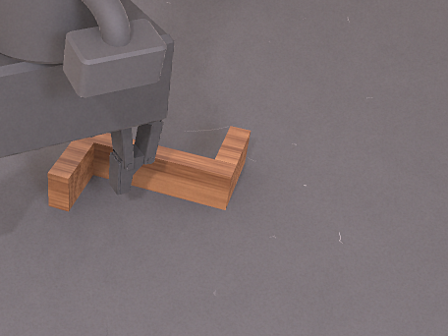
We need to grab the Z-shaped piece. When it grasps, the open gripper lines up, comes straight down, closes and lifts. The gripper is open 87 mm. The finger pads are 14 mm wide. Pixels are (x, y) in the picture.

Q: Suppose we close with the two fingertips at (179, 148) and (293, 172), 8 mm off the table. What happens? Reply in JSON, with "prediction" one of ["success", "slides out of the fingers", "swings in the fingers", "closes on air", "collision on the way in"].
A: {"prediction": "success"}
